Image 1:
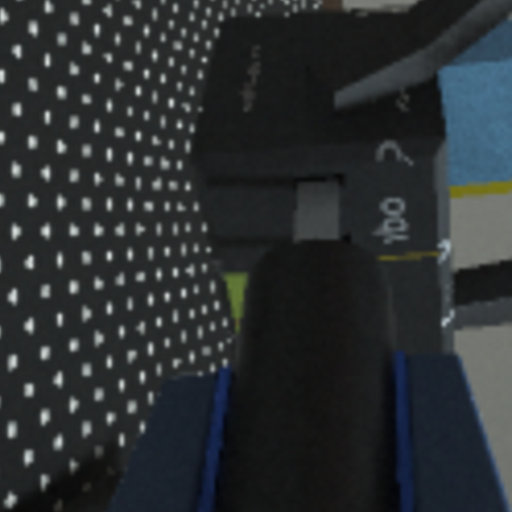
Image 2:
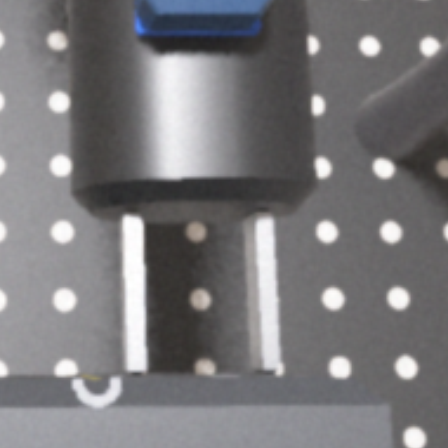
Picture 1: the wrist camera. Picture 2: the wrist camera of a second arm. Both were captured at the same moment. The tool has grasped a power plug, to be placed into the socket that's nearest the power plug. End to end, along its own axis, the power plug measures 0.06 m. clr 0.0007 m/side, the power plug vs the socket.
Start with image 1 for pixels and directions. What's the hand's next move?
It's lined up and straight, so push it straight in.
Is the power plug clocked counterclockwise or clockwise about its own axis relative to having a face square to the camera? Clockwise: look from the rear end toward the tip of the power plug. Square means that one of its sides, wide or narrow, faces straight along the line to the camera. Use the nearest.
Counterclockwise
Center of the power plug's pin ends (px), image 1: [323, 213]
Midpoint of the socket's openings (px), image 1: [323, 213]
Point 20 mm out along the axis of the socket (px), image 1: [319, 314]
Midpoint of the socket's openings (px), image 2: [199, 375]
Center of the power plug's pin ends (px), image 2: [199, 373]
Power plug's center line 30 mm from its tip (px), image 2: [188, 73]
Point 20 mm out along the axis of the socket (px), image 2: [191, 171]
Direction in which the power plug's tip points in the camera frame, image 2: [0.01, 0.98, -0.21]
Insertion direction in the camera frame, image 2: [0.01, 0.98, -0.21]
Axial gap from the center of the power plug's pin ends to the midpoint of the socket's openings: 0.1 mm
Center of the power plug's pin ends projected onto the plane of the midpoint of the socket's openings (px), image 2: [199, 375]
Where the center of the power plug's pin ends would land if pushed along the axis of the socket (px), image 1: [323, 213]
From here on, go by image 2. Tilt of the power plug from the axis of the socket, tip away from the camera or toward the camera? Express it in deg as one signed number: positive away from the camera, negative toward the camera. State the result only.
0
